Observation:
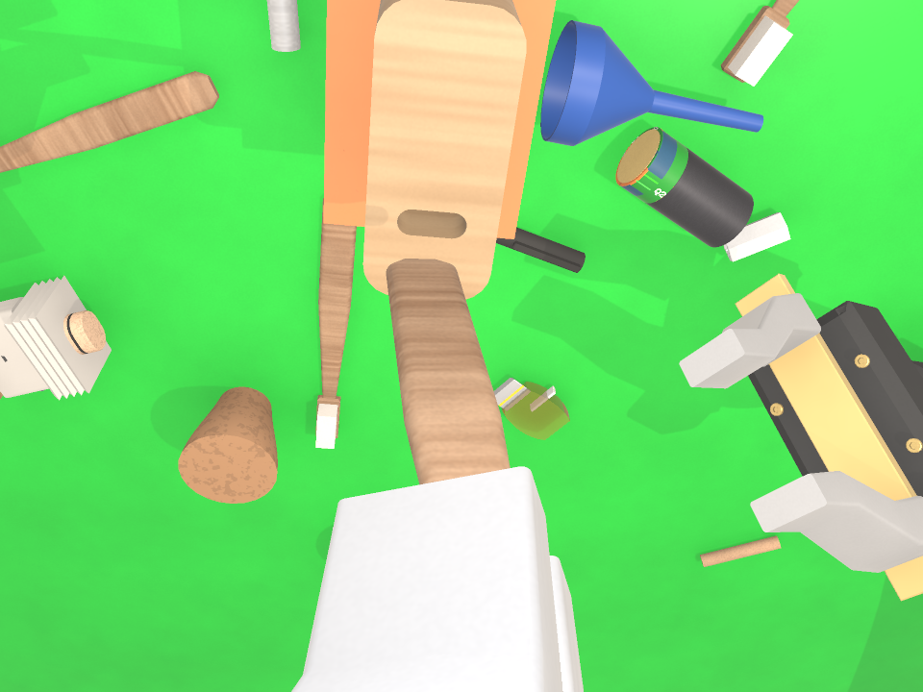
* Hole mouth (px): (432, 224)

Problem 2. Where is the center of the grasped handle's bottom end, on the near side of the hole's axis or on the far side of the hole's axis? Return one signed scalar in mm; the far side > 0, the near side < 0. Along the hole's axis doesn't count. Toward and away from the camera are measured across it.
-3.3

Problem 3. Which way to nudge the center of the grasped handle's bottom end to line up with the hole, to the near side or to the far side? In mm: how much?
3.3 mm to the far side
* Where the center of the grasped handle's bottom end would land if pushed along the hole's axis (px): (420, 211)

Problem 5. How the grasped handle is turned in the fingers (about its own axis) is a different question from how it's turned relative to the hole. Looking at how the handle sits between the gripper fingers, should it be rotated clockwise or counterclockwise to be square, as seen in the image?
Counterclockwise

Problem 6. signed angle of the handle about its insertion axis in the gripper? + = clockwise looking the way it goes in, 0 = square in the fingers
+21°
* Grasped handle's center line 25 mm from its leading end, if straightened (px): (419, 336)
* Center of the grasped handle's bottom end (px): (420, 265)

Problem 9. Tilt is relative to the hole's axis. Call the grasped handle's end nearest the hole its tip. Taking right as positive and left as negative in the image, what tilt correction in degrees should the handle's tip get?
5°

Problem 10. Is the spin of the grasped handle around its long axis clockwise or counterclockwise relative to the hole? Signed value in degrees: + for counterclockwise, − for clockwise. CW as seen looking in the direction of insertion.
1

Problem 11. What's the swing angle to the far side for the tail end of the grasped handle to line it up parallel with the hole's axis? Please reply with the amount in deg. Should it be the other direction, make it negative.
6

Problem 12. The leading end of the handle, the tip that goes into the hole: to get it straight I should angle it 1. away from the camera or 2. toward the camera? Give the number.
2

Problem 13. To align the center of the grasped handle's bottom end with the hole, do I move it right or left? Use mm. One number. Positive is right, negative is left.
2.7

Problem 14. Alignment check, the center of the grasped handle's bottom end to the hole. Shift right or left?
Right
